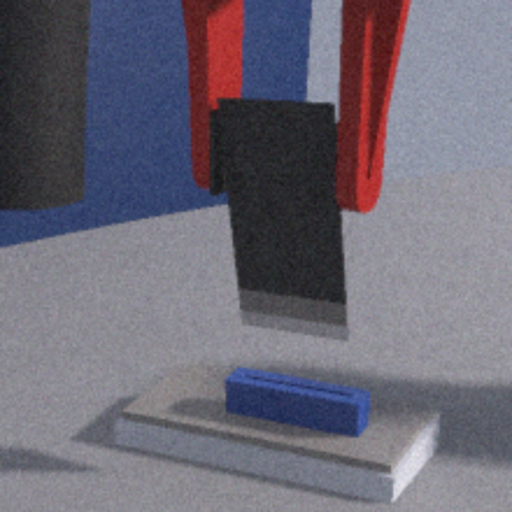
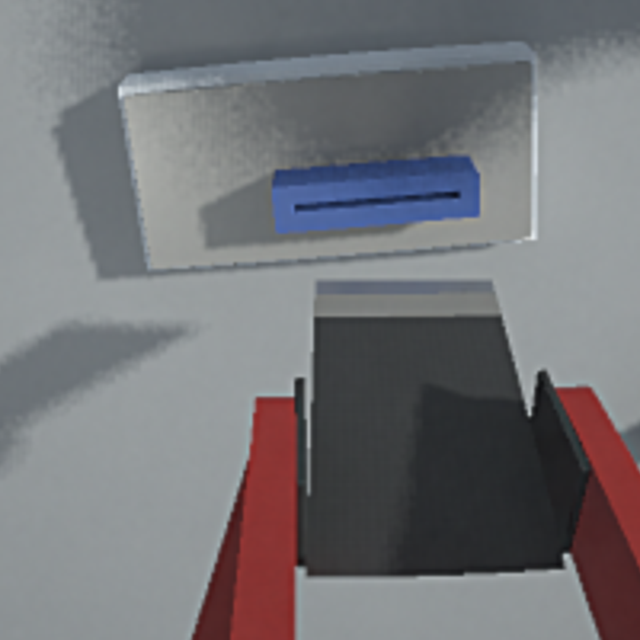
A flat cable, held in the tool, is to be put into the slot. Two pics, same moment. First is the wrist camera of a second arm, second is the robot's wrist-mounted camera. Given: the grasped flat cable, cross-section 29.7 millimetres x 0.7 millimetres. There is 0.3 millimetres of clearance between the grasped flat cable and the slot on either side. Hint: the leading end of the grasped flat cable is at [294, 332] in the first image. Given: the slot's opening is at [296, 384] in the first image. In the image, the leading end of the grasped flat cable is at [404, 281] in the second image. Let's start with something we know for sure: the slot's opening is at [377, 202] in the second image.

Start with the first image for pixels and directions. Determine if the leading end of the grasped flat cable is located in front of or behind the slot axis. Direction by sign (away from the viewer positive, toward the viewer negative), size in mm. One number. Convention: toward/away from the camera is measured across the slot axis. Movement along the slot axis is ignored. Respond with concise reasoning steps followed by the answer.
The first image: leading end at [294, 332], slot at [296, 384]
The second image: leading end at [404, 281], slot at [377, 202]
Let g be the gap along the axis, d the offset away from the first image's camera, and s the offset to the right in the first image
s ≈ -0.6 mm
In the first image it looks 13.1 mm out along the axis: 0.91 g + 0.42 d = 13.1
In the second image it looks 13.9 mm out along the axis: 0.38 g - 0.89 d - 0.25 s = 13.9
Solving: g = 18.0 mm, d = -7.8 mm
Final answer: -7.8

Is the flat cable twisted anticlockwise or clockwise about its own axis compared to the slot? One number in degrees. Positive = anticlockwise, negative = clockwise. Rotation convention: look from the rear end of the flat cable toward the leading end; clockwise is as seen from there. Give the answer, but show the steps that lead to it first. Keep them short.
Across its leading end, its midline runs from [244, 323] to [346, 340]
Matched to the slot, that would run from [242, 325] to [348, 339]
So it's rolled about 4° clockwise
Final answer: -4

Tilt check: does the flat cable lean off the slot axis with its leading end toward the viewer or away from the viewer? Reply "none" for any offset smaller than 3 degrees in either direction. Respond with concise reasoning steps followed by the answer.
If it were straight, the flat cable would be seen about 68° from end-on
It's seen about 62° from end-on
Its rear end leans 68 - 62 = 6° toward the viewer, so its leading end points away from the viewer
Final answer: away
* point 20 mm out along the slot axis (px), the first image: [296, 313]
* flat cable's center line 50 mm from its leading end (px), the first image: [277, 138]
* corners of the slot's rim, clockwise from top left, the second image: [294, 205], [459, 192], [459, 199], [294, 212]
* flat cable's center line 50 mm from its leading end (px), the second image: [431, 513]
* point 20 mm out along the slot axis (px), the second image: [387, 248]
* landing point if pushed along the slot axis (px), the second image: [393, 237]
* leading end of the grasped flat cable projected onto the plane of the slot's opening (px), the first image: [294, 397]
